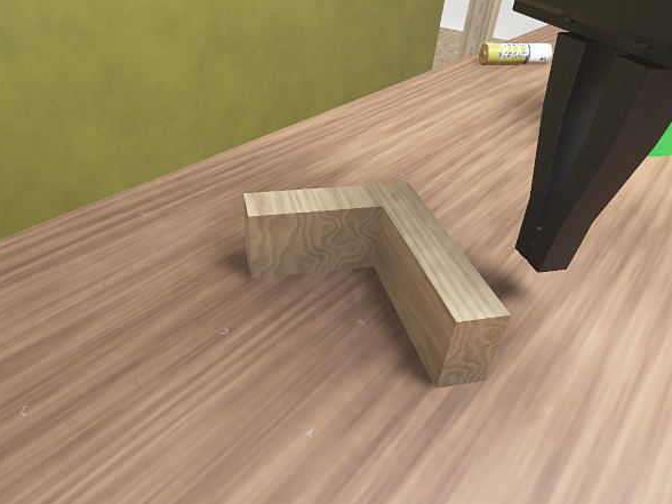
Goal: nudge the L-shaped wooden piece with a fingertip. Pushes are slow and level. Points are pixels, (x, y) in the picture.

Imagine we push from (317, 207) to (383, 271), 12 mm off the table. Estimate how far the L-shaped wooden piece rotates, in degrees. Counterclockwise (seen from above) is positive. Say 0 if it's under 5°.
0
